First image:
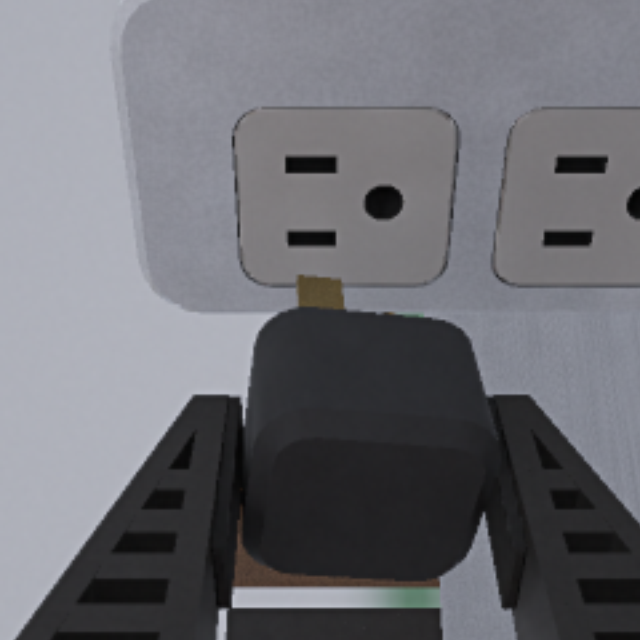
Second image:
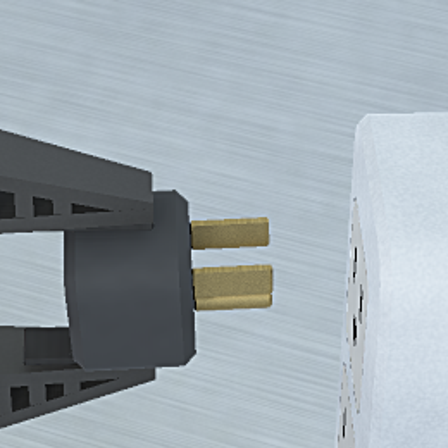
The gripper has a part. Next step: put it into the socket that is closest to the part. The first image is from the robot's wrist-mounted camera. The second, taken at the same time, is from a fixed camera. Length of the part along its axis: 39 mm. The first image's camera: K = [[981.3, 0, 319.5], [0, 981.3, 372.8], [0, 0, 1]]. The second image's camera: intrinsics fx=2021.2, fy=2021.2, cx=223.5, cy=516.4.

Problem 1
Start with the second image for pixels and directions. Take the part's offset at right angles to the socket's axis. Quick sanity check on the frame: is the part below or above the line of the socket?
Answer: Above

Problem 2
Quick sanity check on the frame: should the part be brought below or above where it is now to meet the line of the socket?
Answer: Below

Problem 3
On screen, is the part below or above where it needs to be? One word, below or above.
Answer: above

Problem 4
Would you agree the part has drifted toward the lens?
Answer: No

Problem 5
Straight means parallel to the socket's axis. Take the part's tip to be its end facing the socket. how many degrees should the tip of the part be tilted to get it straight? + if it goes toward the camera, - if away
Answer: -2°

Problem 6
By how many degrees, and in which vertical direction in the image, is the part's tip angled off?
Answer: 2° up

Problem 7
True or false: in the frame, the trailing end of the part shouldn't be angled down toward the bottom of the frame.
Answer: True

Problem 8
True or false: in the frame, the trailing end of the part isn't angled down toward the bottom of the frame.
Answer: False
